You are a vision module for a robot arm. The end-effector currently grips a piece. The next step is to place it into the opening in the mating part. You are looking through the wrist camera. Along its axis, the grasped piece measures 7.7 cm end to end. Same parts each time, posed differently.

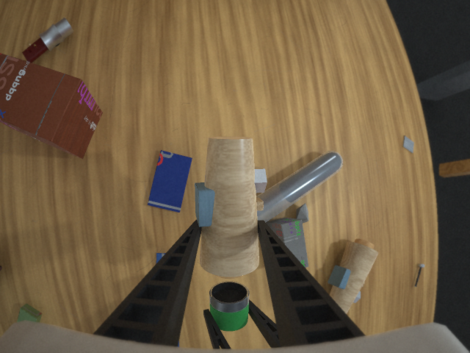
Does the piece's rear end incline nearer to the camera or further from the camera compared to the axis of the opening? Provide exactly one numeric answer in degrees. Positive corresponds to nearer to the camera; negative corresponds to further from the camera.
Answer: 0
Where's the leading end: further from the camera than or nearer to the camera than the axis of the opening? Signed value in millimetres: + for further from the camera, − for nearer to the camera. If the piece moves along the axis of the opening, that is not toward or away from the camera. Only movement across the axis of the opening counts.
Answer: 0.0
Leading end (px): (229, 269)
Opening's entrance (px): (229, 291)
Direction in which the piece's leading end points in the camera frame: [-0.01, 0.98, 0.20]

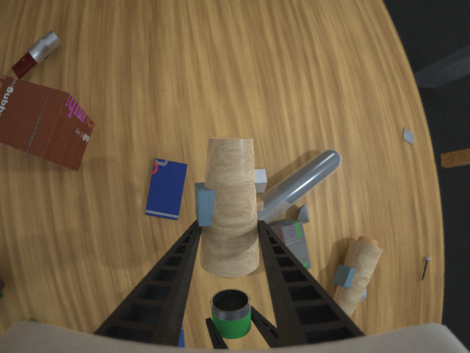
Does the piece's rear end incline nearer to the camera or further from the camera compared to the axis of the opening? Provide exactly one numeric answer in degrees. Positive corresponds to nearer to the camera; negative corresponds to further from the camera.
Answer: 0
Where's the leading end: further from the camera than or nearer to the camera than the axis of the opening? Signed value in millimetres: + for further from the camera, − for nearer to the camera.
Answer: 4.4
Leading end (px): (229, 269)
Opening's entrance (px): (230, 299)
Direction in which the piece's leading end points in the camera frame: [-0.01, 0.98, 0.20]

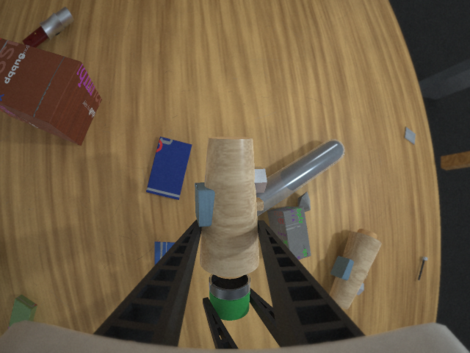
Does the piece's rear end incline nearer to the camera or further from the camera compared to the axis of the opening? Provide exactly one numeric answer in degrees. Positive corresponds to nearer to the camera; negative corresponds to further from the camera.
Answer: 0
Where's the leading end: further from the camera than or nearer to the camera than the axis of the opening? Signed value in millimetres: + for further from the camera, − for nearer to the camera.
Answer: 1.8
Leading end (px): (229, 269)
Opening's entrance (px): (229, 278)
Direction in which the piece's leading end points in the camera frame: [-0.01, 0.98, 0.20]

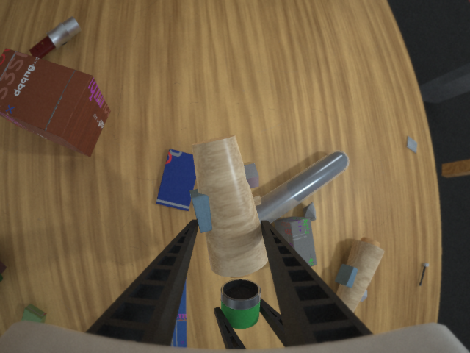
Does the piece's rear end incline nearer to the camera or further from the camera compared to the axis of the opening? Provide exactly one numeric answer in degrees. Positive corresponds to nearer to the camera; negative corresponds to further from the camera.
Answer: 2
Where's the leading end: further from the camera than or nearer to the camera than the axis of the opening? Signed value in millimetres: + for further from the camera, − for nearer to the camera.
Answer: -0.1
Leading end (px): (241, 268)
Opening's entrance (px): (240, 288)
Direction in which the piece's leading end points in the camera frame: [0.20, 0.96, 0.21]

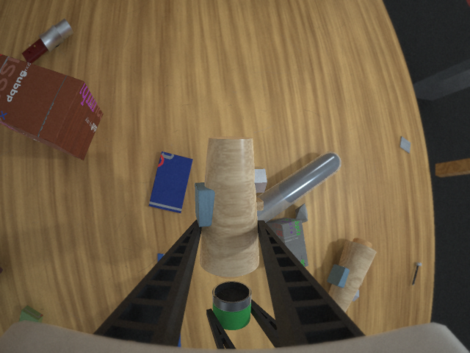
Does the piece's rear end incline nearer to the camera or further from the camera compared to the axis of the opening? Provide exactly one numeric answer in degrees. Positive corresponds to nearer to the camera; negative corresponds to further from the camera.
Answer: 0
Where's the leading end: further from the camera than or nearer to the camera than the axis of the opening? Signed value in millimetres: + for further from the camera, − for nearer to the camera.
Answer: -2.2
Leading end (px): (229, 269)
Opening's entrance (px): (231, 291)
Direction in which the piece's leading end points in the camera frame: [-0.01, 0.98, 0.20]

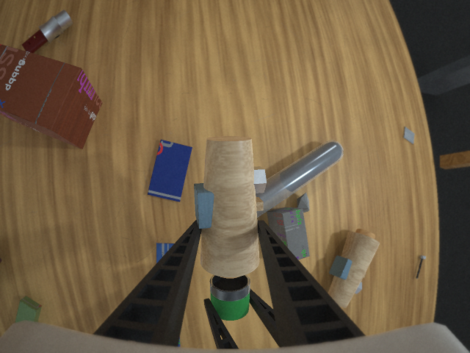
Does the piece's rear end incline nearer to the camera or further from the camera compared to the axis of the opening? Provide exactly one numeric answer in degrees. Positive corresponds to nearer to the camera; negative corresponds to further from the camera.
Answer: 2
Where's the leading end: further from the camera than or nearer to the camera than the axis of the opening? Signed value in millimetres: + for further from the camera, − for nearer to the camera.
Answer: -0.2
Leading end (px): (230, 268)
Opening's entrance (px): (230, 280)
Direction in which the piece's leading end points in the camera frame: [0.00, 0.97, 0.25]

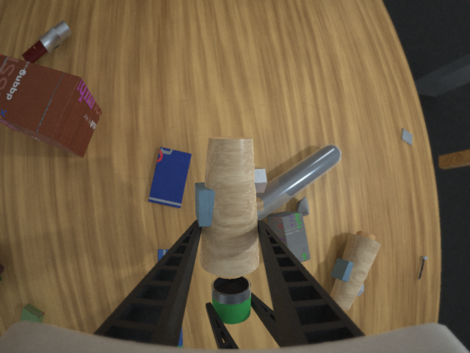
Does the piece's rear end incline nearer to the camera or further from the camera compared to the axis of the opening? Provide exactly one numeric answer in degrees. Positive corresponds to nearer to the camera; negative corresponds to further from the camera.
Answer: 1
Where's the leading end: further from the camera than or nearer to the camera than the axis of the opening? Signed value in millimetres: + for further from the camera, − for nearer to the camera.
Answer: -1.9
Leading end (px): (229, 269)
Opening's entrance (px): (231, 283)
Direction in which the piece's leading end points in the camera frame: [-0.01, 0.98, 0.20]

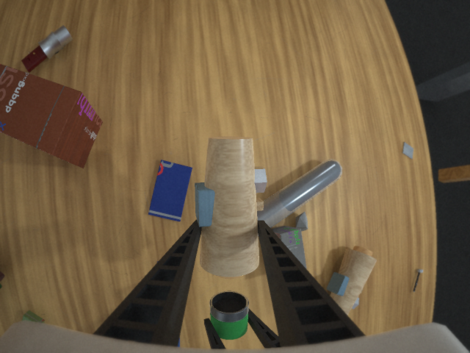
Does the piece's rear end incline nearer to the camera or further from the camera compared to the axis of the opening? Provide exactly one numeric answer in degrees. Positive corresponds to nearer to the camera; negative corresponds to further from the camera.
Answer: 0
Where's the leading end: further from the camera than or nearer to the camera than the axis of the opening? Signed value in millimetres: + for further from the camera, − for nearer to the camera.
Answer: 0.1
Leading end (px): (229, 269)
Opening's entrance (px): (229, 301)
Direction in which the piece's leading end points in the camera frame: [-0.01, 0.98, 0.20]
